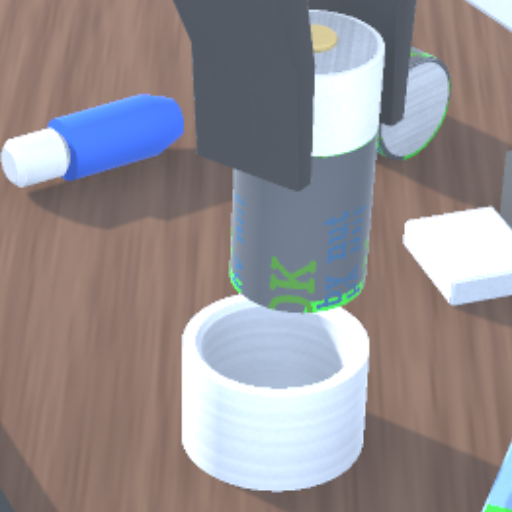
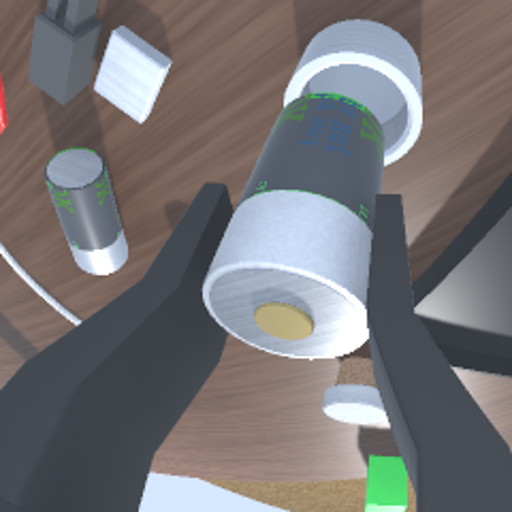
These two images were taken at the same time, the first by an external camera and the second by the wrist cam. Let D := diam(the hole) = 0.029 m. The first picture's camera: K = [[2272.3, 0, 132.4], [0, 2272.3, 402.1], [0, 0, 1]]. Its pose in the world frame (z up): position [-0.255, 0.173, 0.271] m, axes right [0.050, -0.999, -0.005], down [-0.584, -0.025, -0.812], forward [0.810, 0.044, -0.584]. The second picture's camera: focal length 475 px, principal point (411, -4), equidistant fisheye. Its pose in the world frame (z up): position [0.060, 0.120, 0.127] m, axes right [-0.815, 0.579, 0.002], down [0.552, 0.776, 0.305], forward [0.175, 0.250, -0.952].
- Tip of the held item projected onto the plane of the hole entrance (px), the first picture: (294, 336)
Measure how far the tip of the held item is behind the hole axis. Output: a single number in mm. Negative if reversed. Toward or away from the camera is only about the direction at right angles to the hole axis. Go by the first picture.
+2.1
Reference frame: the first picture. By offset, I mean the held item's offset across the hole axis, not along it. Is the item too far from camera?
Yes
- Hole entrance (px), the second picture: (352, 115)
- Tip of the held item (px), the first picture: (297, 276)
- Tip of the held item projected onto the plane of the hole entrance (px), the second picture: (337, 109)
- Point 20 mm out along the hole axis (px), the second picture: (342, 163)
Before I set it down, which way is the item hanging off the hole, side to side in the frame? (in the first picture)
Right
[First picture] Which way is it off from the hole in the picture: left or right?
Right
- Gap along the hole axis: 14.0 mm
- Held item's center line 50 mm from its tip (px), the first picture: (312, 41)
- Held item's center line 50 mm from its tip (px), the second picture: (284, 318)
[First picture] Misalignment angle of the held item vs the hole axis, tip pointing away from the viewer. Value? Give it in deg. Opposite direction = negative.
+1
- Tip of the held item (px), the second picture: (329, 140)
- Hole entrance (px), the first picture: (275, 341)
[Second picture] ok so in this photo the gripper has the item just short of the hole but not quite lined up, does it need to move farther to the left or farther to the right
farther to the right
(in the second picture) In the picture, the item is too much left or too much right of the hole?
Too much left
